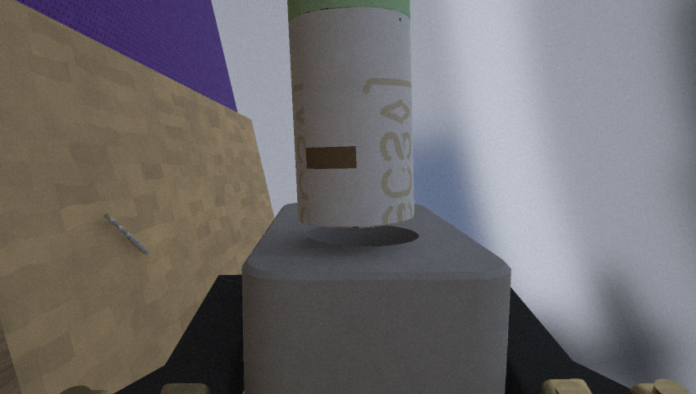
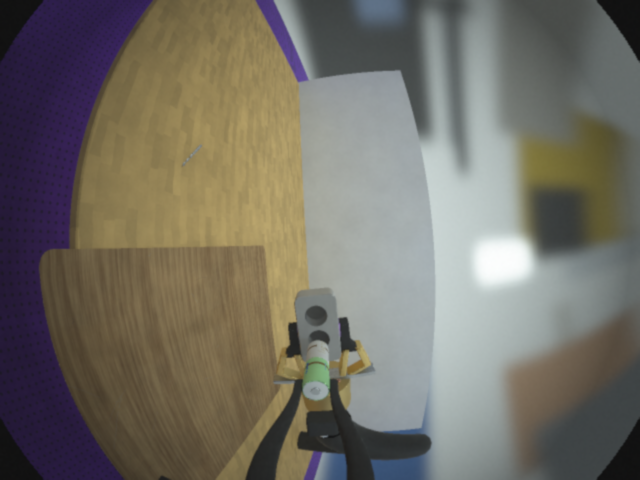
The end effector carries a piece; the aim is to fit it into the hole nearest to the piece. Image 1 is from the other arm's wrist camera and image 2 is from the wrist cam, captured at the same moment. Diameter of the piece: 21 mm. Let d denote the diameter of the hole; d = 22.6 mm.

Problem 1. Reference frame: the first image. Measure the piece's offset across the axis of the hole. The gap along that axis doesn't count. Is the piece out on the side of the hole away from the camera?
No
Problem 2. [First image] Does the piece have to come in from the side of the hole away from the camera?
No
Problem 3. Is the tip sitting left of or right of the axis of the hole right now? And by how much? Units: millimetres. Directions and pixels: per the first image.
left, 1.3 mm
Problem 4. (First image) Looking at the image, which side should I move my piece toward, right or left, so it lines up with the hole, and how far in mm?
Right, 1.3 mm
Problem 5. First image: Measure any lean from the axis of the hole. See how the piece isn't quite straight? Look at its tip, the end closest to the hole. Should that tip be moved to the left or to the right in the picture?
Left
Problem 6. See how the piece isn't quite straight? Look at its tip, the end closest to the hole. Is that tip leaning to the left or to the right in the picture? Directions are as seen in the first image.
Right
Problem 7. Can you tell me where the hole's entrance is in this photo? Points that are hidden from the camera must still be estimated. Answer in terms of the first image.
(362, 233)
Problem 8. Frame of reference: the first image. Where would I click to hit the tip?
(356, 218)
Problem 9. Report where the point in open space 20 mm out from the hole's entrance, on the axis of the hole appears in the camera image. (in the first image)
(363, 134)
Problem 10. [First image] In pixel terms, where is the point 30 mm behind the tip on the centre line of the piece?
(350, 48)
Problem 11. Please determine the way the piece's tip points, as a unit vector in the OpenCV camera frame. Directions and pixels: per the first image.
[0.04, 0.99, 0.12]
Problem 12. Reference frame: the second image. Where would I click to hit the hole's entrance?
(318, 339)
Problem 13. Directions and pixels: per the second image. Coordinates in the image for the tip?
(318, 349)
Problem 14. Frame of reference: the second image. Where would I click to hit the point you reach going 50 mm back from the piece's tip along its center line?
(316, 376)
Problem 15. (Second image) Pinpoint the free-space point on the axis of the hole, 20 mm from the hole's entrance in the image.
(319, 348)
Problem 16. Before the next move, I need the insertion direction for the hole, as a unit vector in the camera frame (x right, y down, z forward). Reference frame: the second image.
[-0.03, -0.01, 1.00]
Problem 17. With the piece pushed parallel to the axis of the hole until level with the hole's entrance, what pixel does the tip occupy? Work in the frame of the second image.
(317, 347)
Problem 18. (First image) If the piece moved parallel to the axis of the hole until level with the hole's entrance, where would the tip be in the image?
(355, 243)
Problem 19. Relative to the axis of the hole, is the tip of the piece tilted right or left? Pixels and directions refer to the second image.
right
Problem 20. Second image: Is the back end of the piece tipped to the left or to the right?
left
